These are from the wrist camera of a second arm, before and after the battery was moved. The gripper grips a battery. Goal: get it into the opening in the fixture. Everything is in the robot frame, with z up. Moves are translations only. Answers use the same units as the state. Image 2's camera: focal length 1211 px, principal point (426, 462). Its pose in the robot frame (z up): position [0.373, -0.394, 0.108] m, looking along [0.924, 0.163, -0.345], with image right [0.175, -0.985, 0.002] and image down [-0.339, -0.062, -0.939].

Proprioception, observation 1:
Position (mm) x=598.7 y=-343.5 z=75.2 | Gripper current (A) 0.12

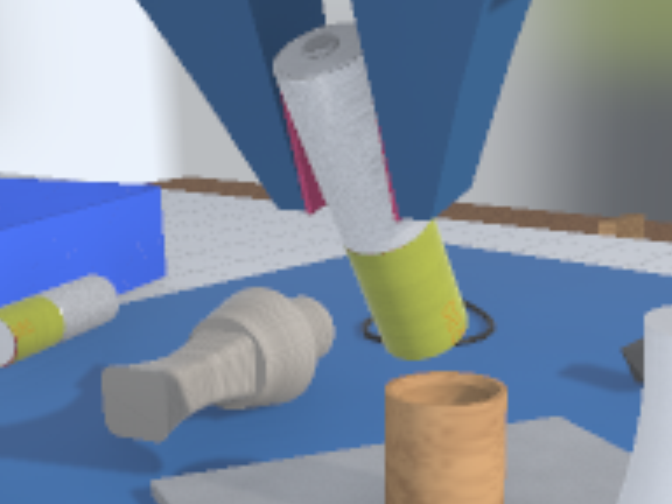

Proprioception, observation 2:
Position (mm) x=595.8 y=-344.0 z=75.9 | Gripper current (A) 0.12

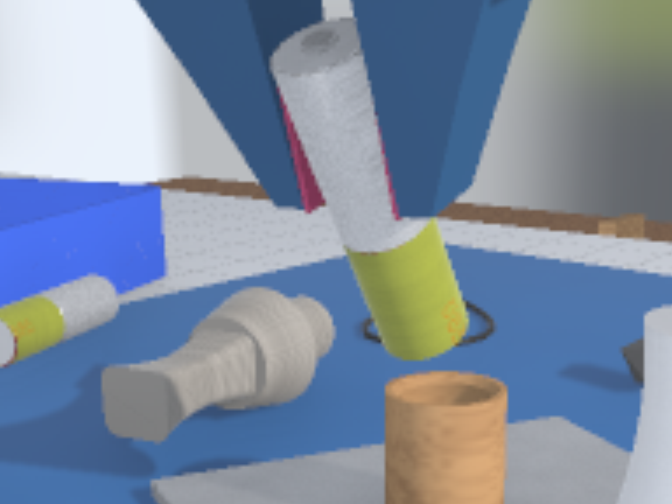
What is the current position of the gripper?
x=595.8 y=-344.0 z=75.9

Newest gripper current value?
0.12 A
